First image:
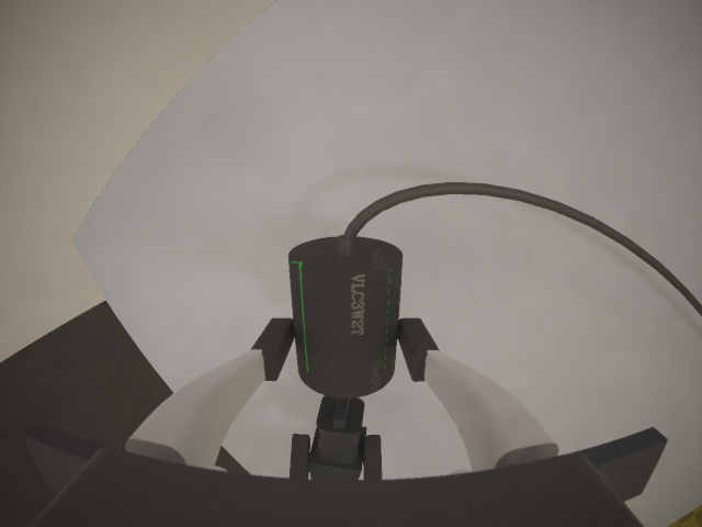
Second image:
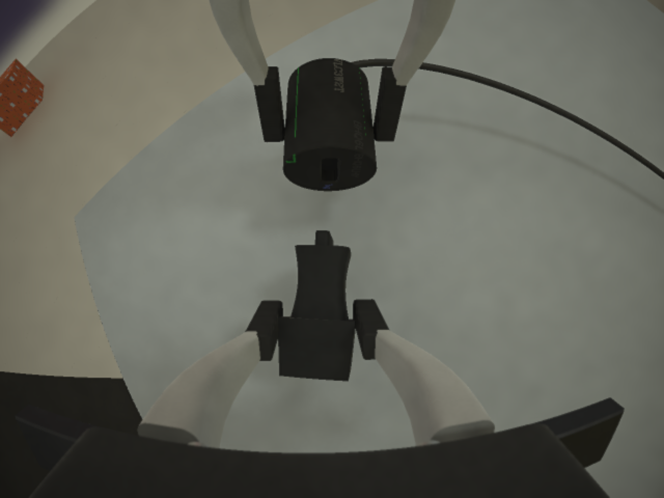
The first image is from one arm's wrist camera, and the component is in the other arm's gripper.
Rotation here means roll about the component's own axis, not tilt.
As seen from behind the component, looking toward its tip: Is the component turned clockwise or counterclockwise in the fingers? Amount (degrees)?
Counterclockwise, 7.0 degrees
